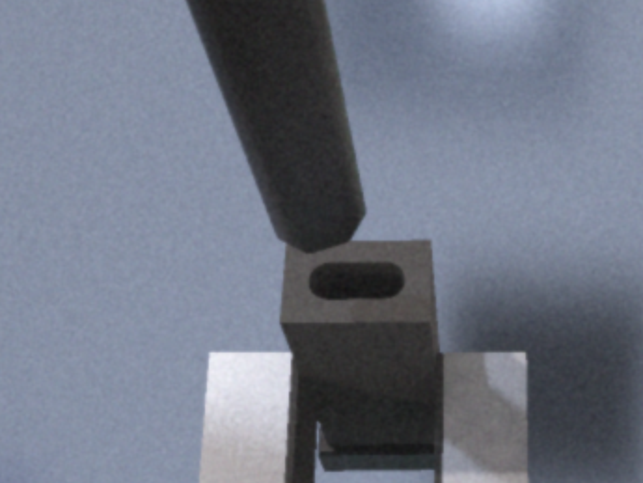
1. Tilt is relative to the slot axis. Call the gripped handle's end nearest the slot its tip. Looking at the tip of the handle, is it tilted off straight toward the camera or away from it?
Away
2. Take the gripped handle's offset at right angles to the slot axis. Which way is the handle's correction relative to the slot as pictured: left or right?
Right
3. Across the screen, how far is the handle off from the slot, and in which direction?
2.2 mm to the left
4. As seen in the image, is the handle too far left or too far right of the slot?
Too far left
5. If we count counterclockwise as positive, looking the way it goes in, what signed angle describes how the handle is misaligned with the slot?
19°
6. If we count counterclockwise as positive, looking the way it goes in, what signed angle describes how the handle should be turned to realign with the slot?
-19°
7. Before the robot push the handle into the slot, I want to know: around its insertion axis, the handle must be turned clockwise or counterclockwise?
Clockwise
